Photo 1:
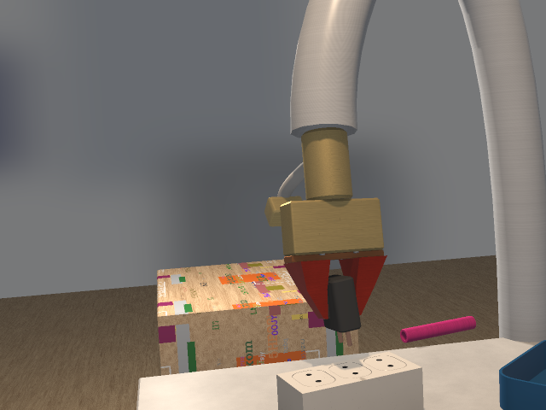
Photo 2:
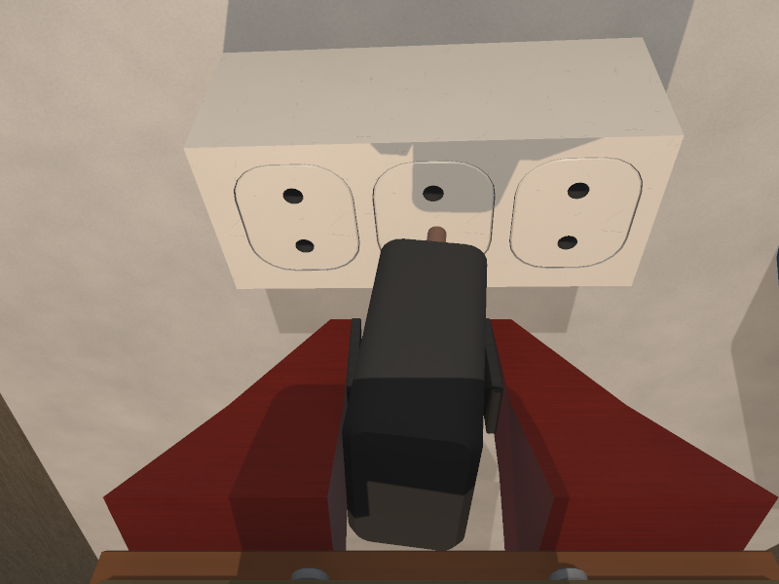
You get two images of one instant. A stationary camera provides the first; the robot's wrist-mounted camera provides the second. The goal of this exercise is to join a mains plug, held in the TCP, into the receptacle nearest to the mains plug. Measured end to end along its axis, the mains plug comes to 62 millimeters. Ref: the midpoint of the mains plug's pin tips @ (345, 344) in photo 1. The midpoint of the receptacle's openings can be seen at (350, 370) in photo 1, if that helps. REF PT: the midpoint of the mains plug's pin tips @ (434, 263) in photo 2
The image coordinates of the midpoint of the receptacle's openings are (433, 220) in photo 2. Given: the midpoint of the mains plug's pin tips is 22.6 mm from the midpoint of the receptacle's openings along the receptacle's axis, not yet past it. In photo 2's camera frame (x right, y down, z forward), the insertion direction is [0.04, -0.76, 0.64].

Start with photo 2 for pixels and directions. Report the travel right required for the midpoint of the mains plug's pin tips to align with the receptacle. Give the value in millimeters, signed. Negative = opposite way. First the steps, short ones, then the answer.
Tip at (434, 263), receptacle at (433, 220)
Gap along the axis ≈ 22.6 mm
Pushed straight in, it lands at (434, 201)
Its miss has a component of 1.0 px right
Scale that way ≈ 3.71 px/mm
Offset = 1.0 / 3.71 = 0.3 mm
=> -0.3

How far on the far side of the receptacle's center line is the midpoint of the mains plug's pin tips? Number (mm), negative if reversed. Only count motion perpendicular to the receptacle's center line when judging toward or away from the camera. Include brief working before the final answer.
Photo 2: tip at (434, 263), receptacle at (433, 220)
Photo 1: tip at (345, 344), receptacle at (350, 370)
Let g be the gap along the axis, d the offset away from photo 2's camera, and s the offset to the right in photo 2
s ≈ 0.3 mm
In photo 2 it looks 10.4 mm out along the axis: 0.69 g + 0.73 d = 10.4
In photo 1 it looks 23.3 mm out along the axis: 0.94 g - 0.29 d + 0.16 s = 23.3
Solving: g = 22.6 mm, d = -7.1 mm
=> -7.1

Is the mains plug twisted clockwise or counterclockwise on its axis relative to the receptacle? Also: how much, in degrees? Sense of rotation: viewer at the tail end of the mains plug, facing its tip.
clockwise, 4°

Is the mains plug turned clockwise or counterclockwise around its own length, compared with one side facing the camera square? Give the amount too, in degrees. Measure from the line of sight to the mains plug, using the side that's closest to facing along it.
counterclockwise, 2°

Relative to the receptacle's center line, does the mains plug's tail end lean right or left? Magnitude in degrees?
left, 4°

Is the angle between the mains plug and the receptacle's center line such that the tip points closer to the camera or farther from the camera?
farther
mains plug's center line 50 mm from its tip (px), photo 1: (336, 290)
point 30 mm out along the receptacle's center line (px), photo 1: (348, 338)
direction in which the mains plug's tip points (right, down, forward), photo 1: [0.17, 0.99, 0.01]
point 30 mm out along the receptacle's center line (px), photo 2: (433, 304)
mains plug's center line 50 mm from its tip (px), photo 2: (414, 437)
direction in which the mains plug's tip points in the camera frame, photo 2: [0.13, -0.68, 0.72]
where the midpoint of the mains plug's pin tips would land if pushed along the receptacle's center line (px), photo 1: (346, 367)

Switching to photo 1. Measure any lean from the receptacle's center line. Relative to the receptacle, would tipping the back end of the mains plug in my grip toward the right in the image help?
Yes

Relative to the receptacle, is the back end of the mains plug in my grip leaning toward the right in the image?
No

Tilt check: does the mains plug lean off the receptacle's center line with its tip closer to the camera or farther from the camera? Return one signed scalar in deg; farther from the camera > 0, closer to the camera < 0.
-4
